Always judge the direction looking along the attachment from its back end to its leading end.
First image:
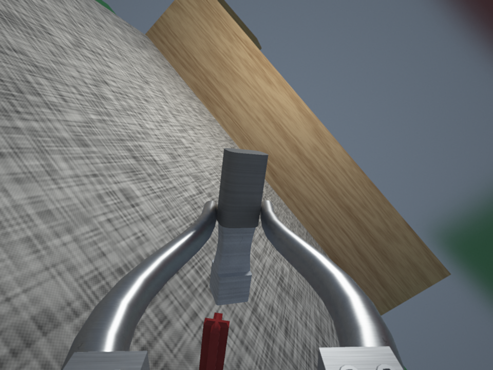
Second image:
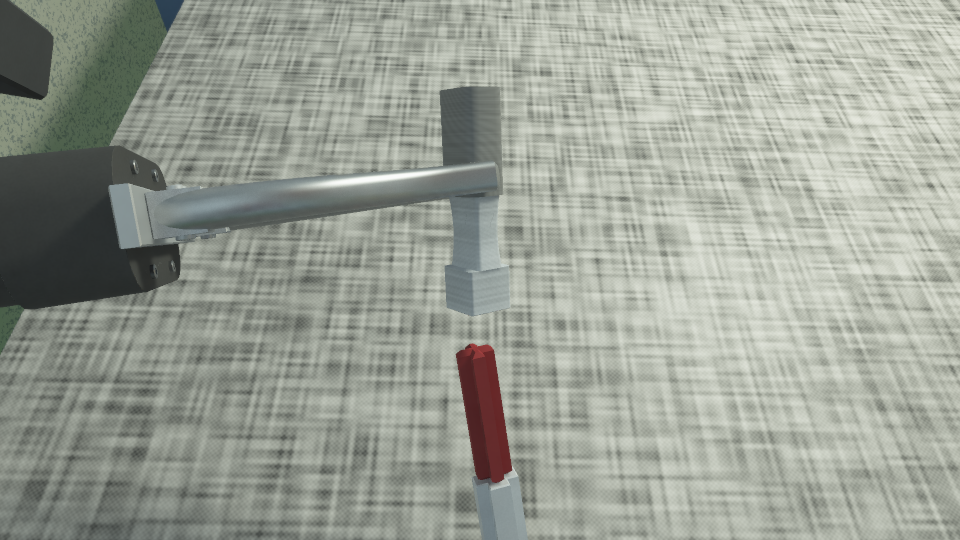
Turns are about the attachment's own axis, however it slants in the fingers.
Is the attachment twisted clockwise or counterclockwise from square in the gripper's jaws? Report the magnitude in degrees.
19 degrees counterclockwise
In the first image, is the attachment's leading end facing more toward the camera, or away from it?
away
